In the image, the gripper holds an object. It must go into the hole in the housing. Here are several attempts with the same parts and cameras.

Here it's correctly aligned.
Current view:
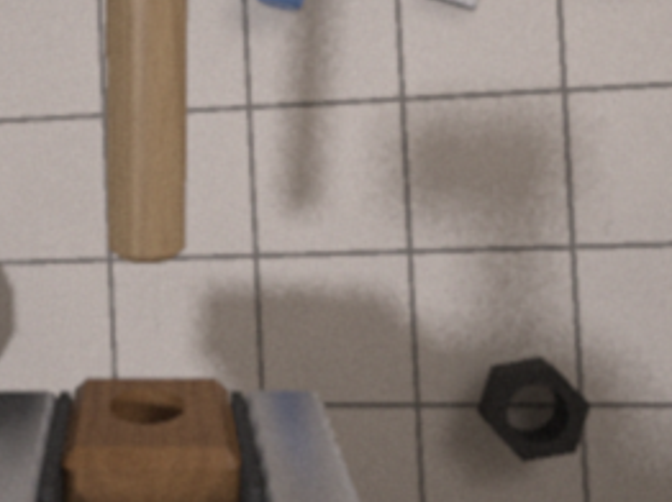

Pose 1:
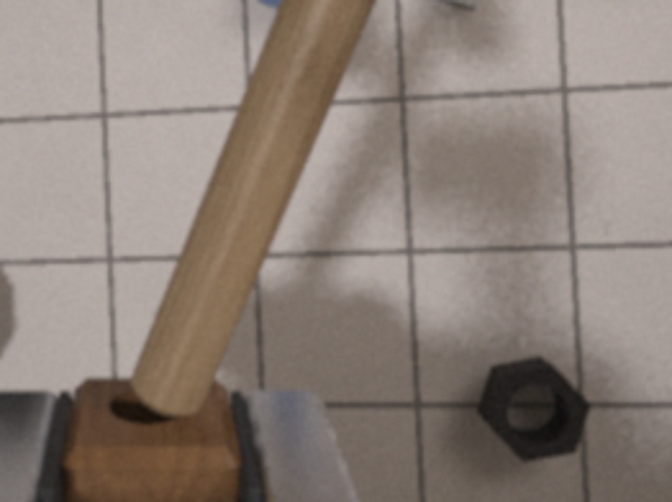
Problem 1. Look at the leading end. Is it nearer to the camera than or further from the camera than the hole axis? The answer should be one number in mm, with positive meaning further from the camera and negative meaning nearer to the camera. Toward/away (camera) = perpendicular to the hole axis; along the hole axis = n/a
-2.1

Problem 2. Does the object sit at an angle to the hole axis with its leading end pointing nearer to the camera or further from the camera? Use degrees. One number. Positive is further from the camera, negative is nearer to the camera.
5

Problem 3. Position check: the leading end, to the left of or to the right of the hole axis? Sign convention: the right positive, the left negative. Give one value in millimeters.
2.6
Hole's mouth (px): (147, 405)

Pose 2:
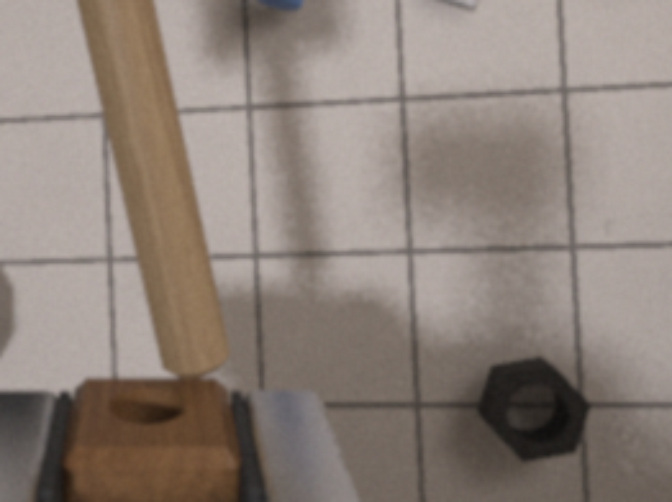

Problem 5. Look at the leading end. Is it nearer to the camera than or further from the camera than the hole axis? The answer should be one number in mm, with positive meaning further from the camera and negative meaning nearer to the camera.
11.2

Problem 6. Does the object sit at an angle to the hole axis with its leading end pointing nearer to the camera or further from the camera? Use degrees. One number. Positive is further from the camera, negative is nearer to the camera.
0

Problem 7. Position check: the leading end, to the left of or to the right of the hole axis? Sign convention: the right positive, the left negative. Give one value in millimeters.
8.3
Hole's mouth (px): (147, 405)

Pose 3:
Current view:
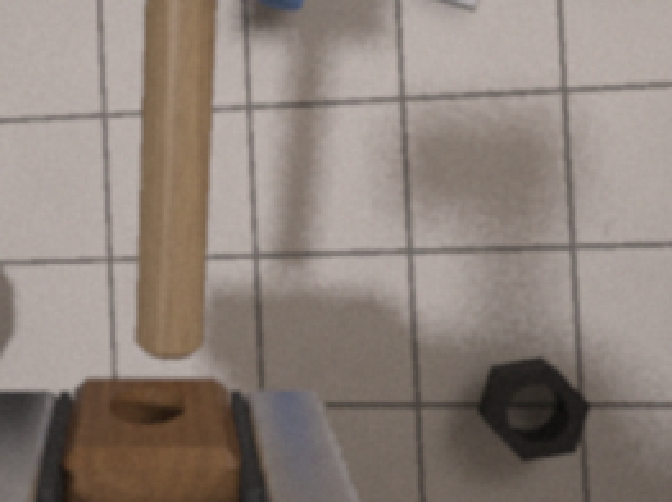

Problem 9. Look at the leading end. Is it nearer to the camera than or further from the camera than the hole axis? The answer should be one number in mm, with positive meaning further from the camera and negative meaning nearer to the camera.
15.7

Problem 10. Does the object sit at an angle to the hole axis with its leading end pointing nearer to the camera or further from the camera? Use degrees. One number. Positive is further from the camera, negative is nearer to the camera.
-1

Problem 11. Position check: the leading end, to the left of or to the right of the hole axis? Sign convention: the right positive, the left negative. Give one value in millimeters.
3.6
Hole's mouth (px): (147, 405)
